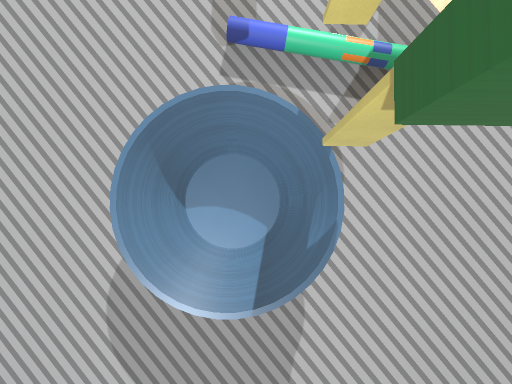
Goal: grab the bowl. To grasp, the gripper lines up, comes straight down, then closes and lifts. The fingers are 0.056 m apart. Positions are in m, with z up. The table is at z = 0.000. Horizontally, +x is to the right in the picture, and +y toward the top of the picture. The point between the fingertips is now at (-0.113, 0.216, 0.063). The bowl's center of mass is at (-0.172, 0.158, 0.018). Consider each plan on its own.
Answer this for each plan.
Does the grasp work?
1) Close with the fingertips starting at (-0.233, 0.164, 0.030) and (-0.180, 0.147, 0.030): No
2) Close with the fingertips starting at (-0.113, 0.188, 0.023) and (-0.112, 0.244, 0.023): No
